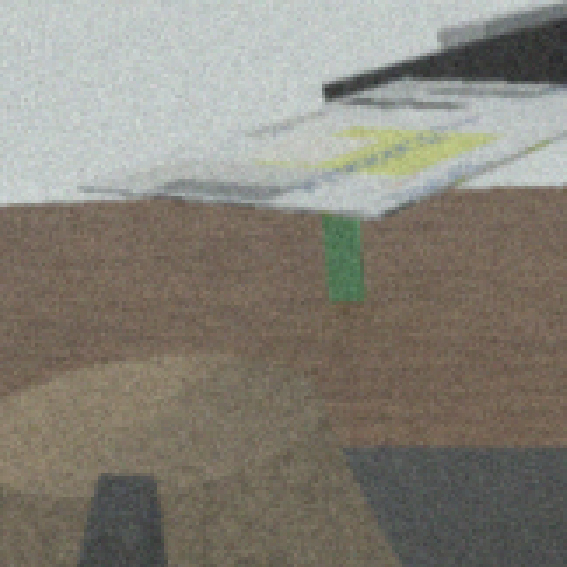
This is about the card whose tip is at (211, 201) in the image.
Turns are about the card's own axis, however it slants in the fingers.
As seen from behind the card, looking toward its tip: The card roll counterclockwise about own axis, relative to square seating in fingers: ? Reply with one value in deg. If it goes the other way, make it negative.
8
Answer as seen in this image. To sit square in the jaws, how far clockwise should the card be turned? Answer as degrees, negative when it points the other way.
-8
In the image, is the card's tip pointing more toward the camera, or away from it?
toward
